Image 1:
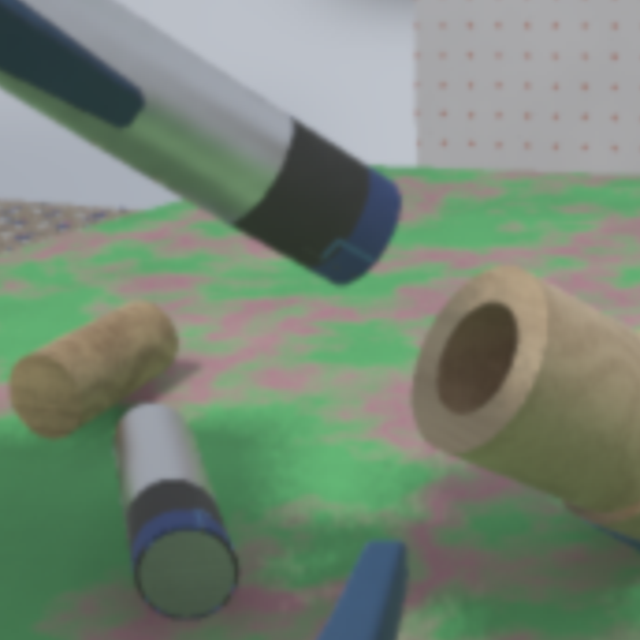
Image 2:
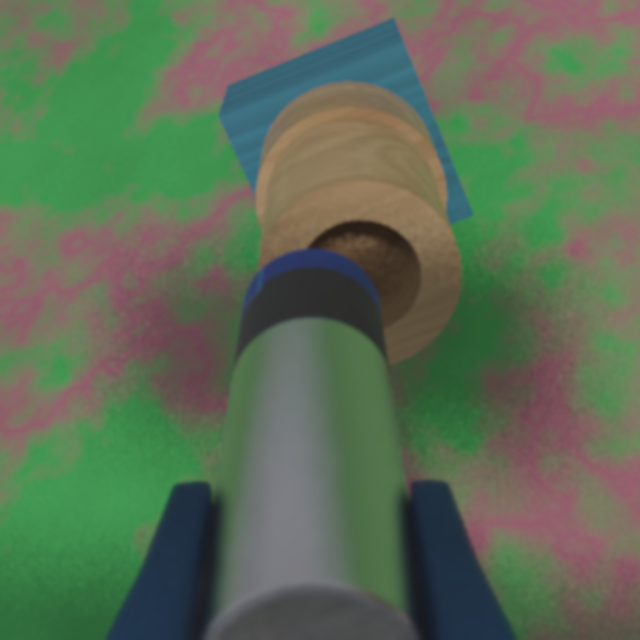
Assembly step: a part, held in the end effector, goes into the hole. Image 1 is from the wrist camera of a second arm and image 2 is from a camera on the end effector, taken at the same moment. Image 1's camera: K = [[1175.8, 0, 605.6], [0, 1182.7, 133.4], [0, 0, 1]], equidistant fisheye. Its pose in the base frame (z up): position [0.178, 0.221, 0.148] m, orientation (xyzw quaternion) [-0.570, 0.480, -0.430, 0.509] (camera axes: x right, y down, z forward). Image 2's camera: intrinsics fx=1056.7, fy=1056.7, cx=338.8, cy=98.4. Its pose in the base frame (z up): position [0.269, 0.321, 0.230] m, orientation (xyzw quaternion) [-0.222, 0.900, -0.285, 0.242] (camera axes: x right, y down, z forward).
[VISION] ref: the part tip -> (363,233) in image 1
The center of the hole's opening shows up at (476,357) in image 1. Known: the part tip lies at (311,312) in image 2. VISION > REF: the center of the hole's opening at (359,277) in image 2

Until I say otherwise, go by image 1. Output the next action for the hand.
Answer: Shift the part 9 mm down in the image and 5 mm towards the camera. Then slide it straight in.
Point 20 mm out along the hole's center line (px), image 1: (379,310)
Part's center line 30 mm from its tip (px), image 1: (205,136)
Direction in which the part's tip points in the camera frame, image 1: [0.65, 0.49, 0.58]
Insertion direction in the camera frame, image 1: [0.67, 0.46, 0.58]
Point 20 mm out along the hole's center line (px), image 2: (366,338)
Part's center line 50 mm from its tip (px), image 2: (311,558)
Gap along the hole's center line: 26 mm
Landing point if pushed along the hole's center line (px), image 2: (311,236)
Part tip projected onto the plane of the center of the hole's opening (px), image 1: (486,299)
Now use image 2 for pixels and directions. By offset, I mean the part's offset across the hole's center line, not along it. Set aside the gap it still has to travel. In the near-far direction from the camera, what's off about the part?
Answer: It's too near the camera.
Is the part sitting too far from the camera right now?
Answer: No
